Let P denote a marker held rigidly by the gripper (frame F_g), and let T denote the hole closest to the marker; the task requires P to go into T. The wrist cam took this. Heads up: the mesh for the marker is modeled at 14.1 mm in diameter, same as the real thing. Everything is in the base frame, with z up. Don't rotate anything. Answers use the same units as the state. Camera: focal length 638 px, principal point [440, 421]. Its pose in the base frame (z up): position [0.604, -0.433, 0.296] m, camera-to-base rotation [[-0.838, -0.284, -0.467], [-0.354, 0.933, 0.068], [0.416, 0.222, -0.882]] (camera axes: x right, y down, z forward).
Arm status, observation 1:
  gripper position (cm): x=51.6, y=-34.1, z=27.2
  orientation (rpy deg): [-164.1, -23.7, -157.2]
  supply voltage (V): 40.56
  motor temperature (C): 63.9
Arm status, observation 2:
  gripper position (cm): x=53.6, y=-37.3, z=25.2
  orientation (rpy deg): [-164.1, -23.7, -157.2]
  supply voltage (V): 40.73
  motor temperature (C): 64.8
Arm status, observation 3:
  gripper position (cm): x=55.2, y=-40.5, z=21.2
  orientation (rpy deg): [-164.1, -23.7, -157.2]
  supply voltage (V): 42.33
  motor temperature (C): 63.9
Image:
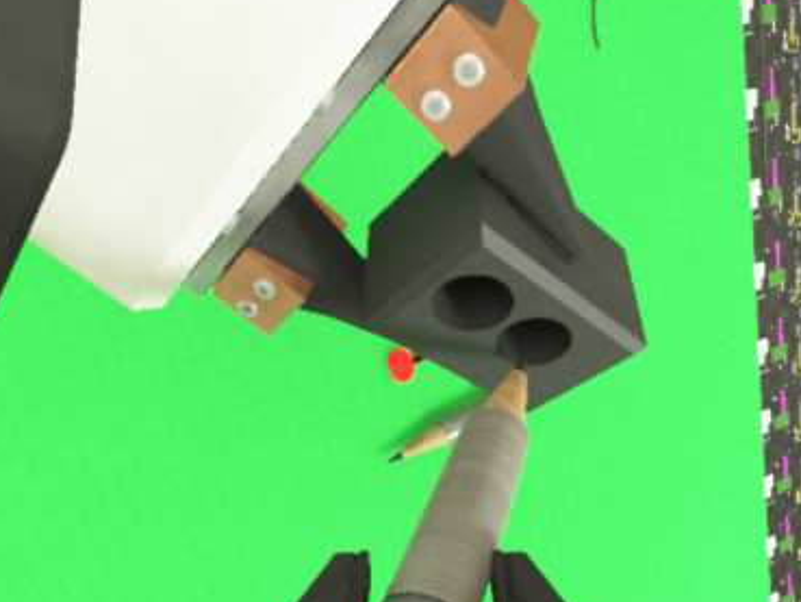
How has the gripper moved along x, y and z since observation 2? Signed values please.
x=1.6, y=-3.2, z=-4.0
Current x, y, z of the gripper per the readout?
x=55.2, y=-40.5, z=21.2
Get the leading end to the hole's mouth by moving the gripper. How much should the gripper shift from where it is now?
x=0.1, y=-0.5, z=0.3
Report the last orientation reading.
[-164.1, -23.7, -157.2]
